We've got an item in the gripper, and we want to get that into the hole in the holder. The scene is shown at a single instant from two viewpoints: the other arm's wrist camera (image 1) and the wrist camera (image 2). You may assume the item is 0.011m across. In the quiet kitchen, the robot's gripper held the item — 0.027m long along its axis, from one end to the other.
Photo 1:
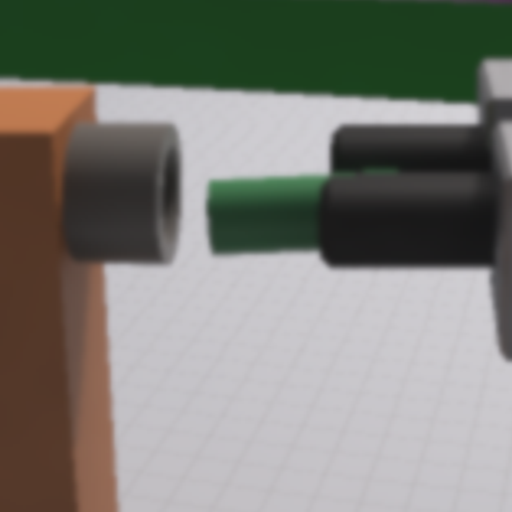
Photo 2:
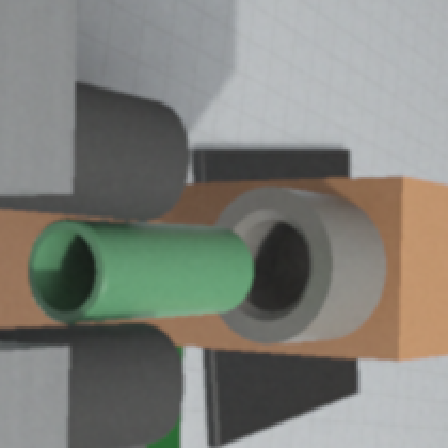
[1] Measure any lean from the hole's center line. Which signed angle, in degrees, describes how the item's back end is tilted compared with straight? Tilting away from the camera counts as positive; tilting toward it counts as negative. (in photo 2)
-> -4°
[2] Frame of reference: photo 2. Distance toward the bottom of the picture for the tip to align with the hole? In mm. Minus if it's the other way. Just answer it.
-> -0.7
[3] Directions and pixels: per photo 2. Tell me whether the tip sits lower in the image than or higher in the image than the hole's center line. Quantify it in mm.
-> lower, 0.7 mm
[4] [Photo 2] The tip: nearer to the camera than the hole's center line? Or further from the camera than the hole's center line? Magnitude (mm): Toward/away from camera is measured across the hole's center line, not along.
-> further, 3.6 mm
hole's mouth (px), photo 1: (171, 194)
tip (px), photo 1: (212, 217)
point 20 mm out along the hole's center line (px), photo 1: (311, 198)
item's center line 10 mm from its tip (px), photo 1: (281, 214)
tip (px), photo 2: (216, 269)
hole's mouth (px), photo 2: (266, 265)
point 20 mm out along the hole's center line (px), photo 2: (160, 261)
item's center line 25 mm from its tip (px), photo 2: (77, 271)
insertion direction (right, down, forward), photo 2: [0.52, 0.01, 0.86]
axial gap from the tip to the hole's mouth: 5.7 mm
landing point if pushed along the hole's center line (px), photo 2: (244, 270)
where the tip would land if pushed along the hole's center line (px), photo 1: (172, 216)
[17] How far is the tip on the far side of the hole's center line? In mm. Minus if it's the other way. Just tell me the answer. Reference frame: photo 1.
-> 1.9
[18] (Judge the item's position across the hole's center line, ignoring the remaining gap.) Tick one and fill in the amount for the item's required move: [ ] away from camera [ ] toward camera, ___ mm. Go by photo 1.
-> Toward camera, 1.9 mm
